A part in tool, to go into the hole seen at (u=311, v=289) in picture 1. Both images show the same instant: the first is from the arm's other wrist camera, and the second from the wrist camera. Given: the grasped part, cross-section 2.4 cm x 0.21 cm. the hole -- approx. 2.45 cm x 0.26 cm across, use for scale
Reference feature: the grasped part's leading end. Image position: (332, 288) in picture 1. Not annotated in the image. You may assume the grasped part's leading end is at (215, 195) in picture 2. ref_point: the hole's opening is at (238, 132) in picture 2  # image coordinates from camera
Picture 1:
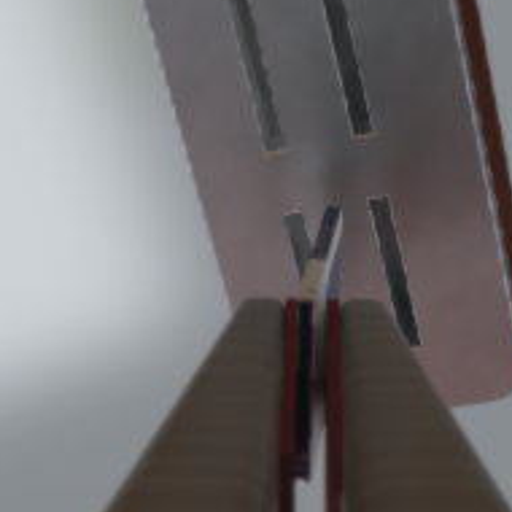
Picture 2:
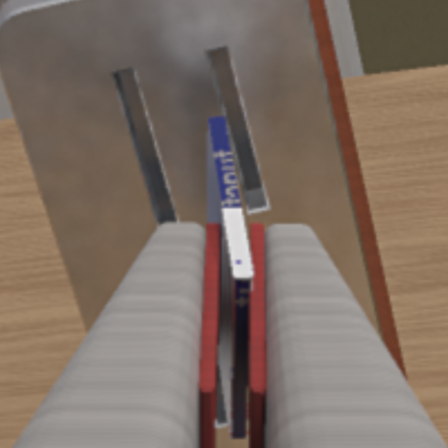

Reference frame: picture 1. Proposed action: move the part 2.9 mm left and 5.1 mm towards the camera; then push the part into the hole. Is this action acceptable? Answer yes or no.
No. That move goes the wrong way. Tilt the part's tail end 3.2° right and 5.1° away from the camera, pivoting on its leading end. Twist it 13.6° counterclockwise, as seen from its tail end. Shift the part 2.9 mm left and 5.1 mm away from the camera. Then guide it straight in.

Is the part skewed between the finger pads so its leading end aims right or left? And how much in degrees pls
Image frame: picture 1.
6.3° right
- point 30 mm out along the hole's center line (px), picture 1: (293, 402)
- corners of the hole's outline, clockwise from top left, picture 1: (283, 215), (301, 212), (338, 360), (321, 362)
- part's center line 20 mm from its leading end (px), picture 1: (315, 349)
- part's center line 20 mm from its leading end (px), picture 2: (230, 293)
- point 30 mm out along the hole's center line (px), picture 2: (253, 253)
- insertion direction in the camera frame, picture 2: [-0.06, -0.46, 0.88]
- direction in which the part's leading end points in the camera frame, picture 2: [-0.11, -0.54, 0.83]
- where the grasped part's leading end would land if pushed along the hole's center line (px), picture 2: (212, 164)
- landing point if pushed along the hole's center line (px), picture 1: (335, 261)
